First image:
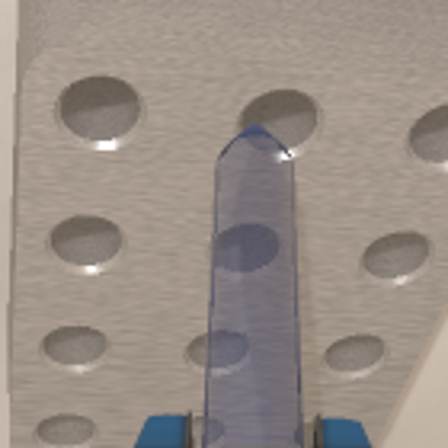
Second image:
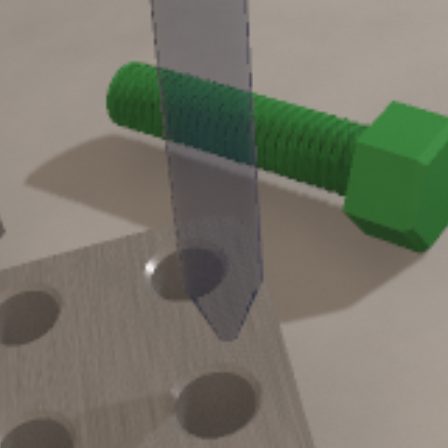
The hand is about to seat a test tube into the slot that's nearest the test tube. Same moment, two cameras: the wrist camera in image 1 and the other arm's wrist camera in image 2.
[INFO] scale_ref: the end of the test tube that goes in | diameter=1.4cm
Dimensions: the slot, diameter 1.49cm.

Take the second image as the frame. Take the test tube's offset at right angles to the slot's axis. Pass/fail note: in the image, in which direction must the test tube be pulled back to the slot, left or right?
Left
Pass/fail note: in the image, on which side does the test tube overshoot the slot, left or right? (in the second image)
Right
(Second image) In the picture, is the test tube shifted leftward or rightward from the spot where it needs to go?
It's shifted rightward.
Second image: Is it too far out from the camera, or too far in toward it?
Too far out from the camera, 6.8 mm.
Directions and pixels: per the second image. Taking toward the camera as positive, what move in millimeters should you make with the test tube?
6.8 mm
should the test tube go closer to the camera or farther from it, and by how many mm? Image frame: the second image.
closer to the camera, 6.8 mm
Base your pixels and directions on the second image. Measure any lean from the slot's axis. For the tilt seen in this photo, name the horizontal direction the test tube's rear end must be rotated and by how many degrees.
Left, 7°
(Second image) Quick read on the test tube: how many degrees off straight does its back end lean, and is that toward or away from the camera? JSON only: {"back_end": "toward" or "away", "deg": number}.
{"back_end": "away", "deg": 9}
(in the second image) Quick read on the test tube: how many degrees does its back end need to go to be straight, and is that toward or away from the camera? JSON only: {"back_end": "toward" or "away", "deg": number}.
{"back_end": "toward", "deg": 9}
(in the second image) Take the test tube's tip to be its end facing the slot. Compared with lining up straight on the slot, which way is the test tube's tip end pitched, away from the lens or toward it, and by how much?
Toward the lens, 9°
